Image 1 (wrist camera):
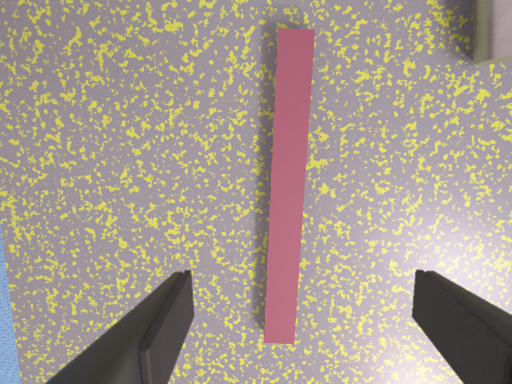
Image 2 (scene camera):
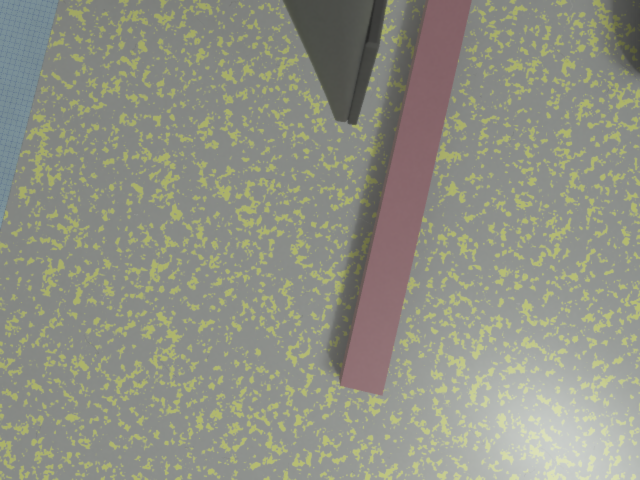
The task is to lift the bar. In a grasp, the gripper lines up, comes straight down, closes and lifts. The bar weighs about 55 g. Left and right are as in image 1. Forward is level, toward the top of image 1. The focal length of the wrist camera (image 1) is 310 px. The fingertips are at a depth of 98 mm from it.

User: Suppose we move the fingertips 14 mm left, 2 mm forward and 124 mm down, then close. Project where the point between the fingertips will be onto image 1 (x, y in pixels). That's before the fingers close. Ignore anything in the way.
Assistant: (262, 200)

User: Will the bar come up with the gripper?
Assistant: Yes

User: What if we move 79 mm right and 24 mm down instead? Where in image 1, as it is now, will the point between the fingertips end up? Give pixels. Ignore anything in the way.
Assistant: (502, 264)

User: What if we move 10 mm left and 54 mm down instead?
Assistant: (268, 235)

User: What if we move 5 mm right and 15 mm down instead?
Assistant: (312, 271)

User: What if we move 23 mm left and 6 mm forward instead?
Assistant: (228, 274)
